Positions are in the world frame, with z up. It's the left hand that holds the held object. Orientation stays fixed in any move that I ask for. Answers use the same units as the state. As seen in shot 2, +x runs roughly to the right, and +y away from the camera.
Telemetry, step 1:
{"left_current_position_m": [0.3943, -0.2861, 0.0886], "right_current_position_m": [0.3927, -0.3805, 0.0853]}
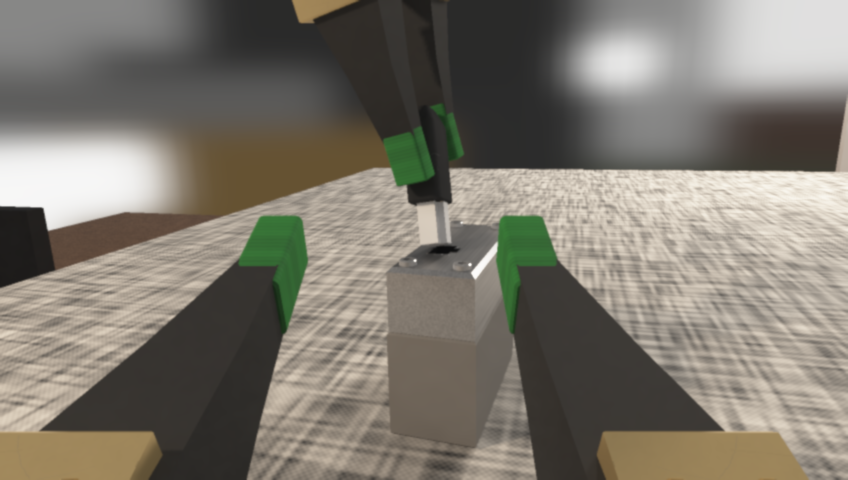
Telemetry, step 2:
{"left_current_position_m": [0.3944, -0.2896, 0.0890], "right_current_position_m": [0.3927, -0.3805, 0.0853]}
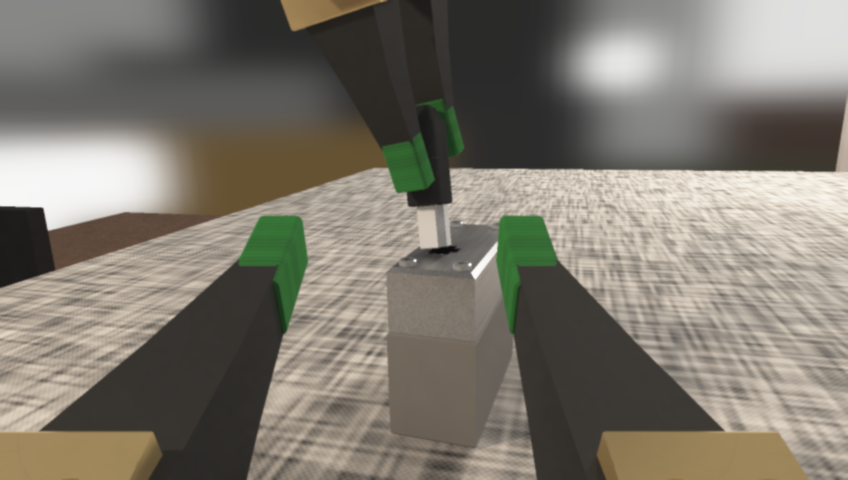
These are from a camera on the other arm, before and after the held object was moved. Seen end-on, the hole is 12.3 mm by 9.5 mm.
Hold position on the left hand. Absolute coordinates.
[0.3944, -0.2896, 0.0890]
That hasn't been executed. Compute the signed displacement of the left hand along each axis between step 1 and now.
[0.0001, -0.0035, 0.0004]
